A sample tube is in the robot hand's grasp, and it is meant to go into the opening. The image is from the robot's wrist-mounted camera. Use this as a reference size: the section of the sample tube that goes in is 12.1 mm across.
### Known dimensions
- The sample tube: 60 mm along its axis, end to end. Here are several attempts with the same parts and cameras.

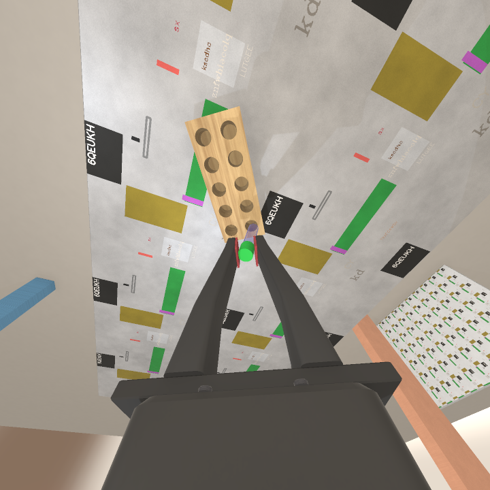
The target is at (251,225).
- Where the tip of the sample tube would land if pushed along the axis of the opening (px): (253,226)
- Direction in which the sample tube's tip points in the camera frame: [0.18, -0.47, 0.86]

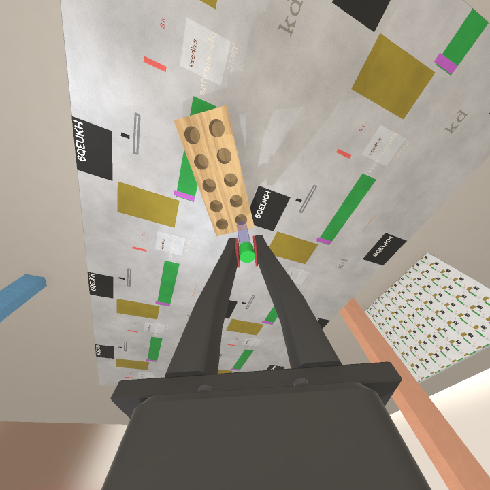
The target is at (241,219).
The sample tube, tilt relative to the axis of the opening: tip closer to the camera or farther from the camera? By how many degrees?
4° closer
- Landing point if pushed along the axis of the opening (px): (241,218)
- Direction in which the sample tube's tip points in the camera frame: [-0.10, -0.55, 0.83]

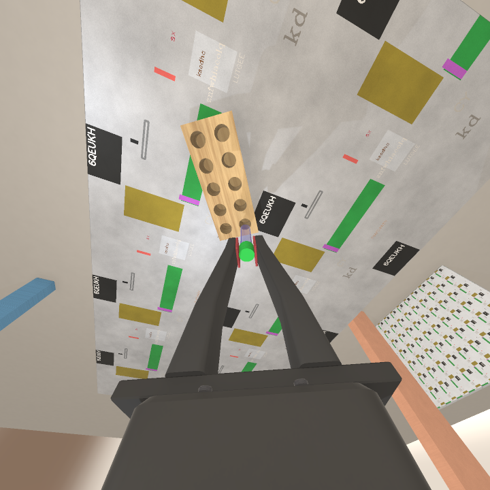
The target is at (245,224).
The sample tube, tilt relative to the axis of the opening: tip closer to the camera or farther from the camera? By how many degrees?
0°
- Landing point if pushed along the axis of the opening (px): (245,224)
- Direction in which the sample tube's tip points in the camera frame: [-0.02, -0.46, 0.89]

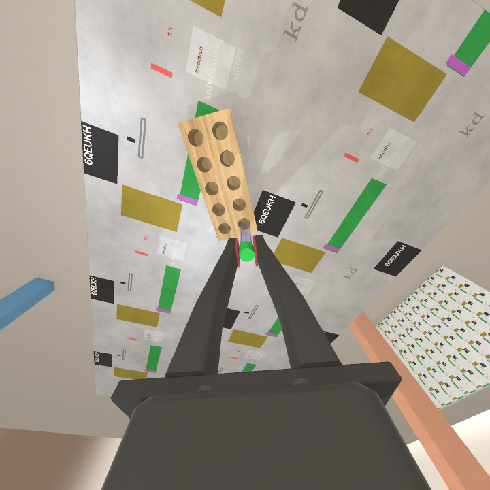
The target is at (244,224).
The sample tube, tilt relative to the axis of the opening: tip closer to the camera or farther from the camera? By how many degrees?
0°
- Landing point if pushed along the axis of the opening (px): (245,225)
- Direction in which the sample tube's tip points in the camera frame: [-0.02, -0.46, 0.89]

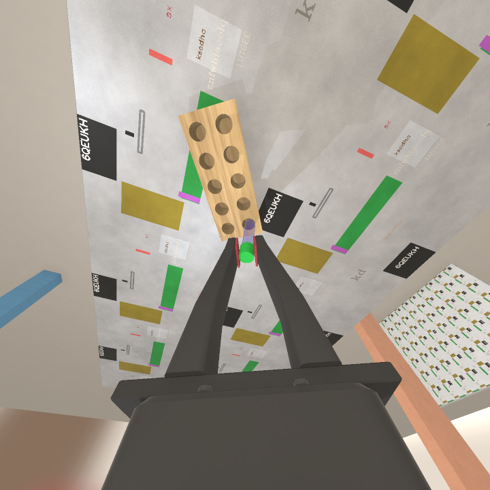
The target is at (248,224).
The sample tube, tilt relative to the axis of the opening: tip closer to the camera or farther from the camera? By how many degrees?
8° closer
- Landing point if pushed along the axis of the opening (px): (250,222)
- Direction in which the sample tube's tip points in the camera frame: [0.10, -0.60, 0.79]

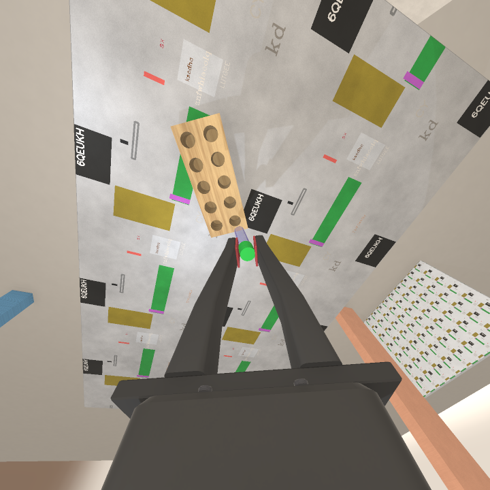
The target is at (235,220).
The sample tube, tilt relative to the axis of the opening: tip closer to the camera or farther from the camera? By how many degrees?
1° farther
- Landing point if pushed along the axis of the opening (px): (238,223)
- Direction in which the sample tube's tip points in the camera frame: [-0.16, -0.40, 0.90]

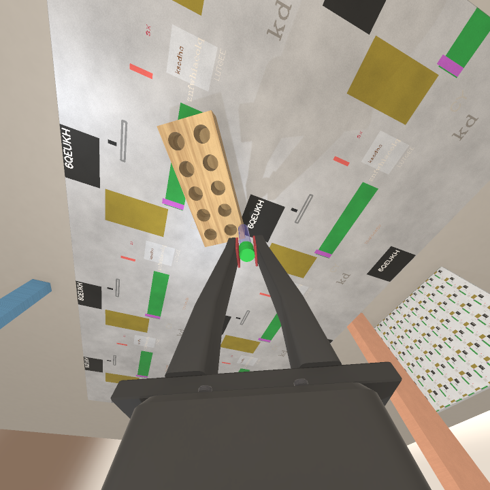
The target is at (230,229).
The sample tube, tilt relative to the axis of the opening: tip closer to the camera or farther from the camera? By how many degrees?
1° closer
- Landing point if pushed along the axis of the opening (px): (243,228)
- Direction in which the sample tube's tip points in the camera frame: [-0.07, -0.47, 0.88]

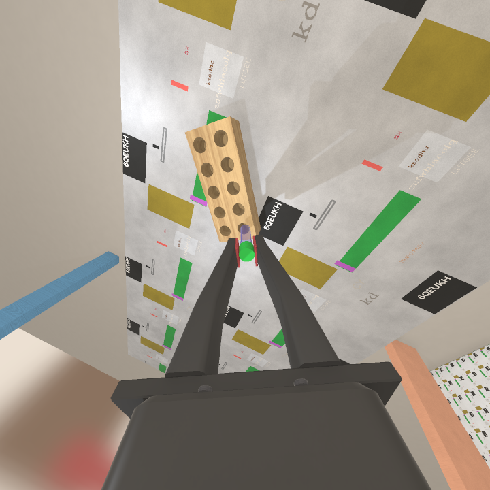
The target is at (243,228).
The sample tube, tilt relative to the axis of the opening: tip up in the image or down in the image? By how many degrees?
0°
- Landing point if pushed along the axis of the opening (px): (247,225)
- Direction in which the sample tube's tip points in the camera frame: [-0.02, -0.46, 0.89]
